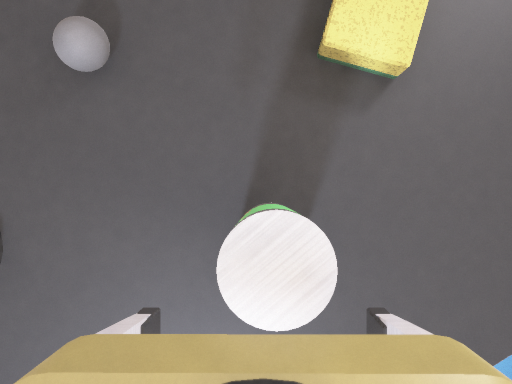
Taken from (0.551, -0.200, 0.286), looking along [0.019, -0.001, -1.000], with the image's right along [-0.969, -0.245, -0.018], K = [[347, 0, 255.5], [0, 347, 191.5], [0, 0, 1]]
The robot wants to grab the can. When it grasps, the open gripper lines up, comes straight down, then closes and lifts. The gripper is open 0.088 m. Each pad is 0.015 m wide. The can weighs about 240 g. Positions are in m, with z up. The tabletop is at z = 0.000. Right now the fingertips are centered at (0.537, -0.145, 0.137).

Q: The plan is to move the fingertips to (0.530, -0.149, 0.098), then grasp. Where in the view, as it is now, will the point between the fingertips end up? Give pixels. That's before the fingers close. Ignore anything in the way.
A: (276, 294)

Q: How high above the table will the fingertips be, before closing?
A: 0.098 m

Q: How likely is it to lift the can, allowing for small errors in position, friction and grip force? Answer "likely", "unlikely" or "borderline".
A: borderline

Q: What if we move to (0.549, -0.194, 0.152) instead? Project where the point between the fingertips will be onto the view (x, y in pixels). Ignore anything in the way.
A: (264, 210)

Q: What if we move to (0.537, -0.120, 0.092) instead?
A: (252, 339)

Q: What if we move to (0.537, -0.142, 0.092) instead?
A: (262, 302)

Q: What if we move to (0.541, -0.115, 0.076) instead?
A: (244, 334)

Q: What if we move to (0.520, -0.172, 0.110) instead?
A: (309, 263)
